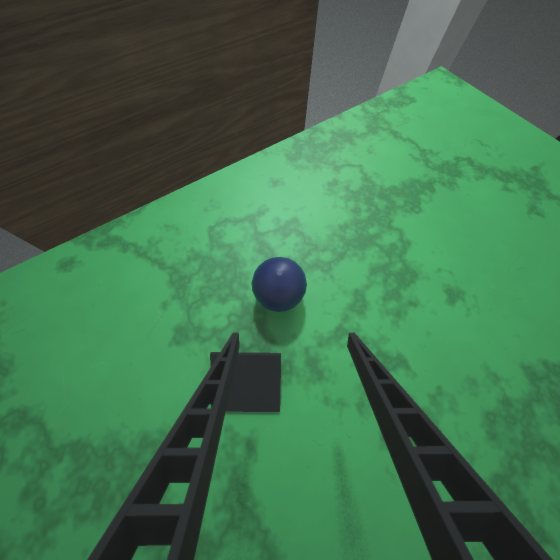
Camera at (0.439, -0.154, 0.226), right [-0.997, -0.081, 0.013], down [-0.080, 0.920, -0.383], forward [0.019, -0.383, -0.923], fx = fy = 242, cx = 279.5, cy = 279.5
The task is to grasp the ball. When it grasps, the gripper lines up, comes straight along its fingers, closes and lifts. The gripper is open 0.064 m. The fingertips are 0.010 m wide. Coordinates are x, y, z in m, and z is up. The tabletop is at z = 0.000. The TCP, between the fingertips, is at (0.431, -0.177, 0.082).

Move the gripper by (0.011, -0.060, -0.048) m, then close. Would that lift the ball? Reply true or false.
true

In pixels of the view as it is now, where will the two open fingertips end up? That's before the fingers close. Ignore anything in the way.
(244, 277) and (318, 277)

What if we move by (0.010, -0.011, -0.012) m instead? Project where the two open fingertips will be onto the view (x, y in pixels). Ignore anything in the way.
(228, 323) and (326, 323)

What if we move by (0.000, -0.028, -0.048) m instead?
(252, 314) and (330, 314)
